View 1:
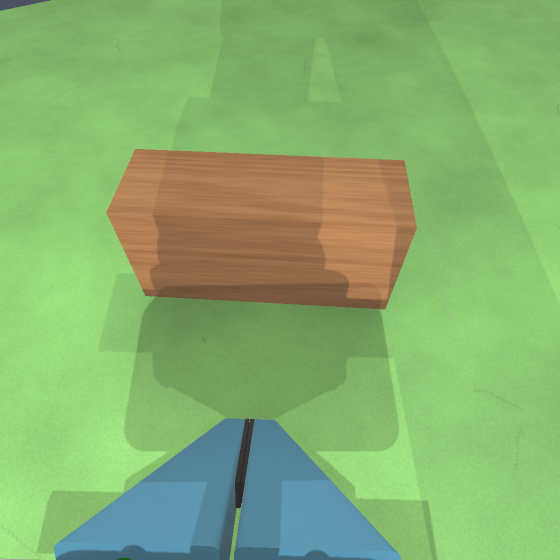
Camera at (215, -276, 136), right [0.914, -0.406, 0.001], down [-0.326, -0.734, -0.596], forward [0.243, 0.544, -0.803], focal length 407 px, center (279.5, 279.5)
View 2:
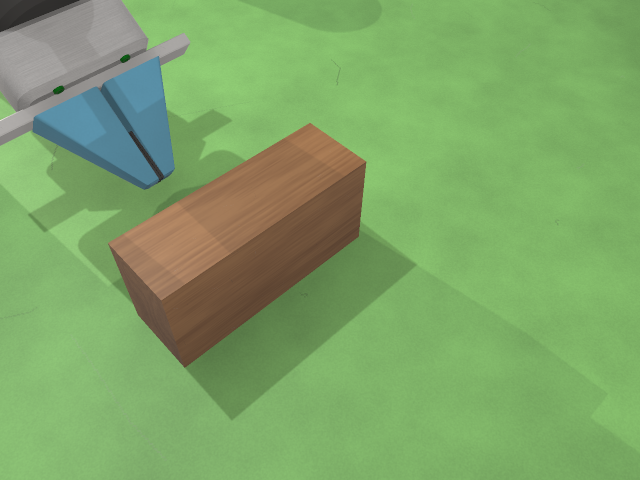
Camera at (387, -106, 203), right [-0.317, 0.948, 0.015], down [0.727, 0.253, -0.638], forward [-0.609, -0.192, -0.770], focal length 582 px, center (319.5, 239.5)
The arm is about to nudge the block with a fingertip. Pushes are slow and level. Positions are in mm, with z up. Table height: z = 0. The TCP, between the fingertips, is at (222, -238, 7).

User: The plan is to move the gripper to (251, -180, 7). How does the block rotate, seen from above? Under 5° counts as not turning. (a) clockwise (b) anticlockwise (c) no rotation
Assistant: c

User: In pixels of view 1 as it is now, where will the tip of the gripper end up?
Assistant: (264, 266)

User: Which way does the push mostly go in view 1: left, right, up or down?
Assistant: up

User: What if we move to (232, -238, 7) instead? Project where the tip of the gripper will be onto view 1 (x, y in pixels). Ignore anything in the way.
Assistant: (279, 416)

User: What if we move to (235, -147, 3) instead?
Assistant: (203, 230)
